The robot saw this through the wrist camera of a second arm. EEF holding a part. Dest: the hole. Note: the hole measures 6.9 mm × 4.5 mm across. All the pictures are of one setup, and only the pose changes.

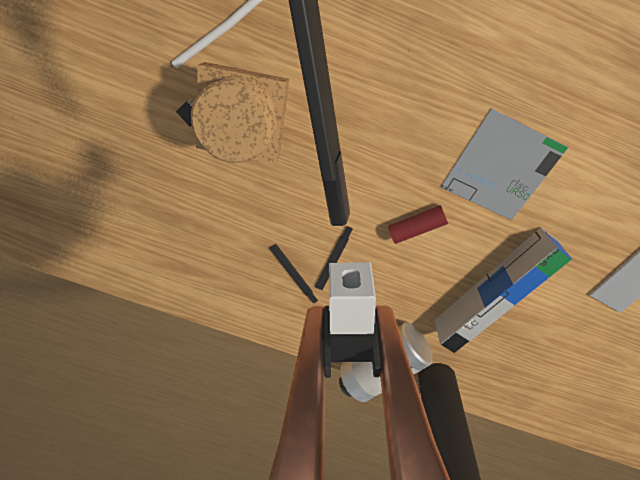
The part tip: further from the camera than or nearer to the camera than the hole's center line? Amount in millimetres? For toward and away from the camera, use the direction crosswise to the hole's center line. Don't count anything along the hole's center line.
Nearer, 1.4 mm
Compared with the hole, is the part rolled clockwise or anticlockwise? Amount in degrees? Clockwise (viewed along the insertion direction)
Clockwise, 13 deg
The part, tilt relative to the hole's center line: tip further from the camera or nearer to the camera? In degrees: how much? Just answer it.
0 deg
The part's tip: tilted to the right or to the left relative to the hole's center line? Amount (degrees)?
Right, 8 deg
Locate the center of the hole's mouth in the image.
(351, 278)
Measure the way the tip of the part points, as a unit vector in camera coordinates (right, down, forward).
[0.17, 0.80, 0.57]

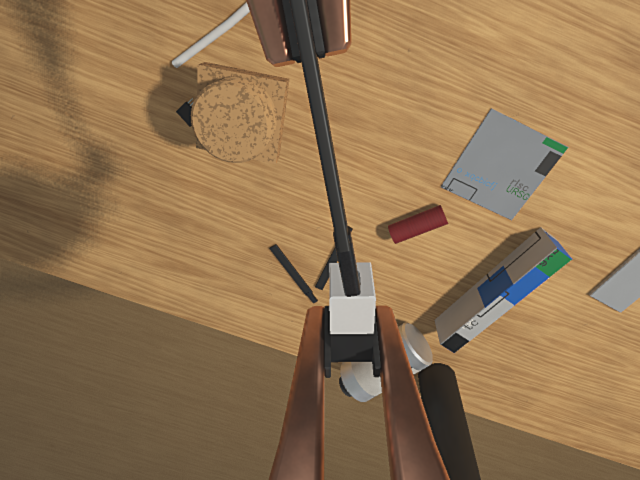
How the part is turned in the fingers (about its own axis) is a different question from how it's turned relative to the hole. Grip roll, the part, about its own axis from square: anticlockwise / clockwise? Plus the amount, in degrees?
0 deg
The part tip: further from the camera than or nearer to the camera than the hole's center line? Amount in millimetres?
Nearer, 7.5 mm
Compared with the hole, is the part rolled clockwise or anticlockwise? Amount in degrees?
0 deg
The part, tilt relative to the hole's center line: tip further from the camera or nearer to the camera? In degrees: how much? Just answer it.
Nearer, 13 deg
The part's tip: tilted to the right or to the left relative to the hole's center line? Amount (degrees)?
Right, 10 deg
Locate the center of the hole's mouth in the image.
(351, 278)
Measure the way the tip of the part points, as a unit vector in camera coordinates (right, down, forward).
[0.19, 0.91, 0.37]
